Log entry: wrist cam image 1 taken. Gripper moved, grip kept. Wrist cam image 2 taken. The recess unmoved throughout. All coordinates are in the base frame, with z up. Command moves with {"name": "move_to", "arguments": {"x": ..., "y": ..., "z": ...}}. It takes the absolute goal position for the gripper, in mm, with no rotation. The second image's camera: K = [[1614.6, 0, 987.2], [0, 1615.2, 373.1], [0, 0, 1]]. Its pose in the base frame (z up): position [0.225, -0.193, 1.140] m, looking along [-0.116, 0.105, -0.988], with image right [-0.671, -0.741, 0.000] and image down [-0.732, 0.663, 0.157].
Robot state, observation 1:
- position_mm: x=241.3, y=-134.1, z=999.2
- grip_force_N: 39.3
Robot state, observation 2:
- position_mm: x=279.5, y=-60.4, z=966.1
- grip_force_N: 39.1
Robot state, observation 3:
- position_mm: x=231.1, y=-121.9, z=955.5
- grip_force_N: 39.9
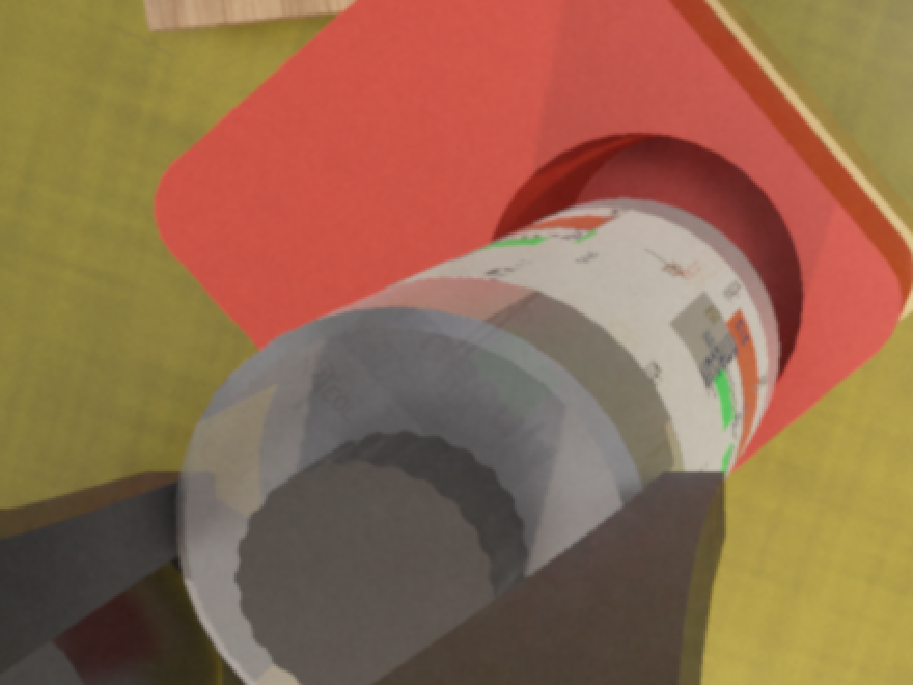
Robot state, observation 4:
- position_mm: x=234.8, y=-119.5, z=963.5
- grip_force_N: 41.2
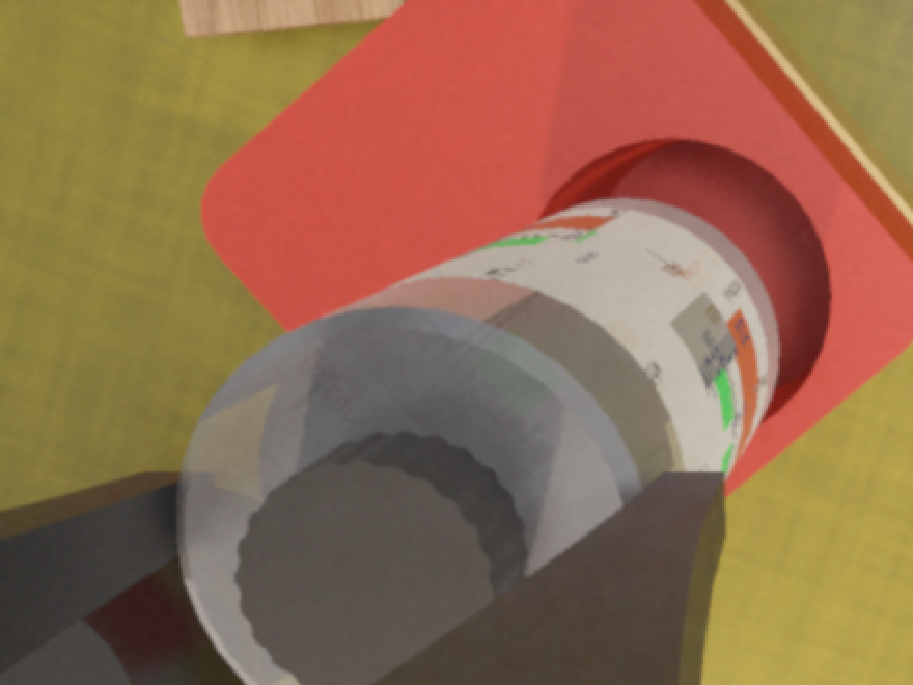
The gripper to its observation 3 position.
{"name": "move_to", "arguments": {"x": 231.1, "y": -121.9, "z": 955.5}}
